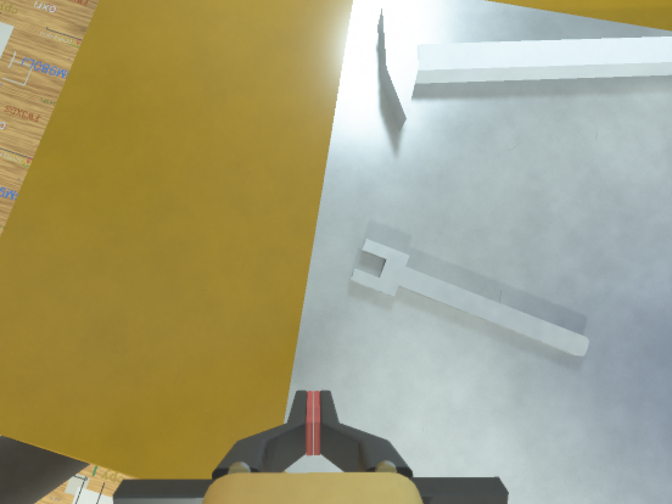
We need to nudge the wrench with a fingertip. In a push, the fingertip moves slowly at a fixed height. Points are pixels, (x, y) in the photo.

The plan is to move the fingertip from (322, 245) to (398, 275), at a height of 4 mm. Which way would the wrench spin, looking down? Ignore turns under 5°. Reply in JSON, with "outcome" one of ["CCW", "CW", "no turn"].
{"outcome": "no turn"}
